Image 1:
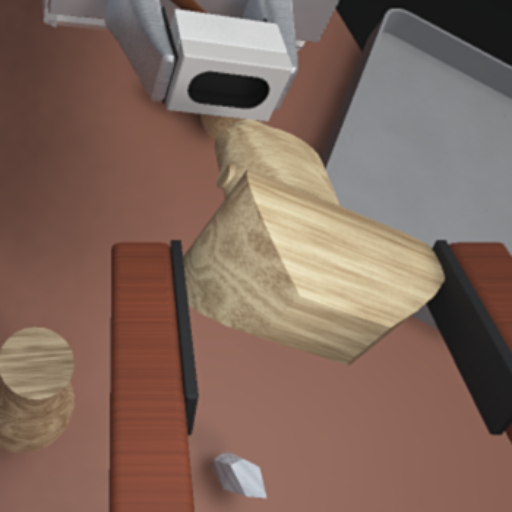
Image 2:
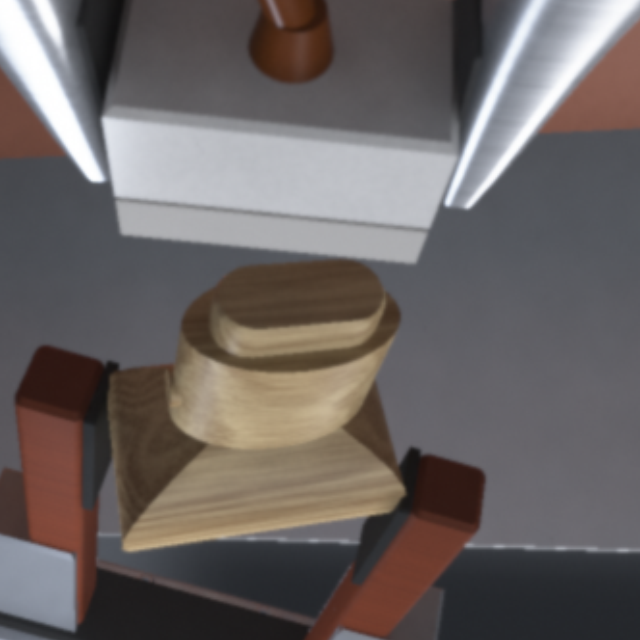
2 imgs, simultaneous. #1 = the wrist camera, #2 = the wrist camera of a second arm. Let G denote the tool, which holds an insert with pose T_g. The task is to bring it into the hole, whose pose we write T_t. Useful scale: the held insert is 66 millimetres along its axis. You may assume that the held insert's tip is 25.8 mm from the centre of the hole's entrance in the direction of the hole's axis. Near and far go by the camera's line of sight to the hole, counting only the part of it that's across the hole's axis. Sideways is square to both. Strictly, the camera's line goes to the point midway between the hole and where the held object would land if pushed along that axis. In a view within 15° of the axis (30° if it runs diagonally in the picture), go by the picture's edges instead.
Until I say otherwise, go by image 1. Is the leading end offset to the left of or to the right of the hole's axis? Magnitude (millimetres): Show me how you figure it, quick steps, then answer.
Leading end at (265, 145), hole at (228, 90)
Gap along the axis ≈ 25.8 mm
Pushed straight in, it lands at (248, 85)
Its miss has a component of 20.1 px to the right
Scale that way ≈ 3.51 px/mm
Offset = 20.1 / 3.51 = 5.7 mm
Answer: right, 5.7 mm
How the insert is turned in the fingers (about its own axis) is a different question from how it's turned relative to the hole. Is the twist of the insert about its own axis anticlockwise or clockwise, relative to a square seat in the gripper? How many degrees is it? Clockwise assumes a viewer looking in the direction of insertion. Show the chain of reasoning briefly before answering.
Across its leading end, its midline runs from (254, 160) to (276, 129)
Square in the fingers, that would run from (262, 161) to (268, 128)
So it's rolled about 25° clockwise
Answer: clockwise, 25 deg
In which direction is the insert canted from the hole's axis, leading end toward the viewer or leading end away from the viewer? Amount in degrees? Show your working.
If it were straight, the insert would be seen about 45° from end-on
It's seen about 35° from end-on
Its back end leans 45 - 35 = 10° toward the viewer, so its leading end points away from the viewer
Answer: away, 10 deg
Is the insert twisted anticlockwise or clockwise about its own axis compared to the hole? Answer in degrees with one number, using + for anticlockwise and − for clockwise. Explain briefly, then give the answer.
Across its leading end, its midline runs from (254, 160) to (276, 129)
Matched to the hole, that would run from (258, 161) to (272, 128)
So it's rolled about 15° clockwise
Answer: -15
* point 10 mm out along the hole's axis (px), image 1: (234, 112)
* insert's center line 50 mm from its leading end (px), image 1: (305, 274)
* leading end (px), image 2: (302, 292)
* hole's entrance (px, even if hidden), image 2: (276, 177)
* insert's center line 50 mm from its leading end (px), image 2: (253, 445)
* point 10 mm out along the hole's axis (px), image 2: (272, 218)
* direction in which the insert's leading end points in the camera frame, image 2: [0.21, -0.58, -0.79]
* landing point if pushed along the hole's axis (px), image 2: (320, 200)
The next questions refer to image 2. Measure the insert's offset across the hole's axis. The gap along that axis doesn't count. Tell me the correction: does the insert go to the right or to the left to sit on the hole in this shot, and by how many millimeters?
To the left, 5.4 millimeters
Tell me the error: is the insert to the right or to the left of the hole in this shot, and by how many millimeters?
To the right, 5.4 millimeters
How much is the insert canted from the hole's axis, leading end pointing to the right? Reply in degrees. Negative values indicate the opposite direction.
4
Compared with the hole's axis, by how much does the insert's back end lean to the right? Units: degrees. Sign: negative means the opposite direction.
-4
